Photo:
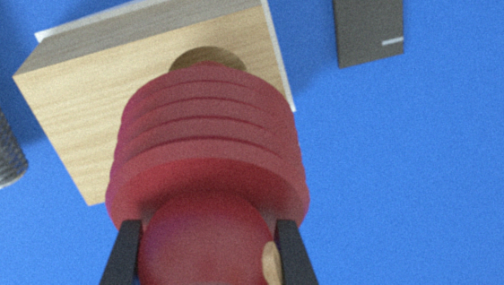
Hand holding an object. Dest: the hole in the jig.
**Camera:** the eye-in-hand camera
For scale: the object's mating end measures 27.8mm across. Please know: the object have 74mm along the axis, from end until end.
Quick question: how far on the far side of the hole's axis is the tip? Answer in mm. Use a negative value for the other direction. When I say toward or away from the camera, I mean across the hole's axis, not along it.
-4.8

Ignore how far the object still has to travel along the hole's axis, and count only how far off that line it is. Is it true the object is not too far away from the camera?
Yes

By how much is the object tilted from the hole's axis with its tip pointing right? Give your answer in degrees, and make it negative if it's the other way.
0

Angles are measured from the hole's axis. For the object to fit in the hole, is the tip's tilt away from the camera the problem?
No

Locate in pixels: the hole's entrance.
(208, 84)

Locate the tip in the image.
(207, 80)

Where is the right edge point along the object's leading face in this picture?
(233, 80)

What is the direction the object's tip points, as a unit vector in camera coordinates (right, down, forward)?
[0.00, -0.64, 0.77]

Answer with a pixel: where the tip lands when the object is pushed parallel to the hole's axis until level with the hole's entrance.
(207, 72)

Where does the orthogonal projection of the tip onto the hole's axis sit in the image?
(208, 92)

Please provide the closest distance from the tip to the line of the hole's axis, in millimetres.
4.8
